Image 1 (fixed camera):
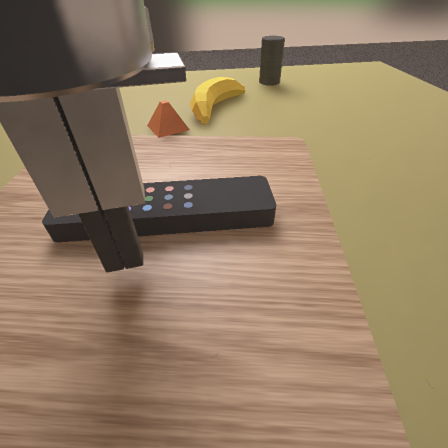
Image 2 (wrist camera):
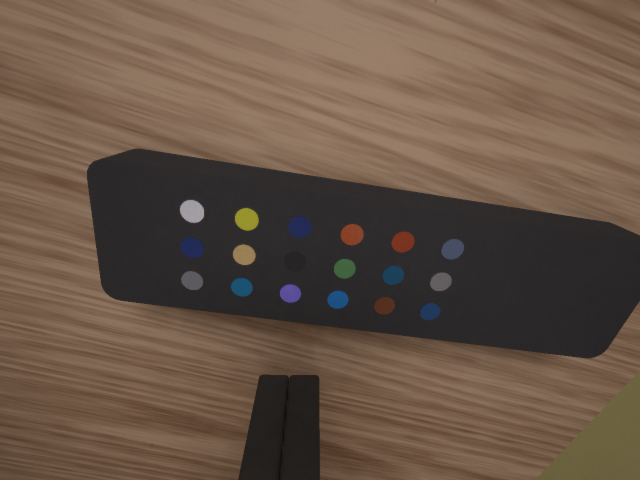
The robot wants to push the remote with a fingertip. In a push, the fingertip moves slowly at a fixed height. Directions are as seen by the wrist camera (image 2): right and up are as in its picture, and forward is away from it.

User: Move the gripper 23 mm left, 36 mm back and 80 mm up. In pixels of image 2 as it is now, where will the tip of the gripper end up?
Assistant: [201, 172]

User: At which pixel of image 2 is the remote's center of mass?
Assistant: [376, 259]

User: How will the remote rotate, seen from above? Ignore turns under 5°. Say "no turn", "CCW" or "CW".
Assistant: CW
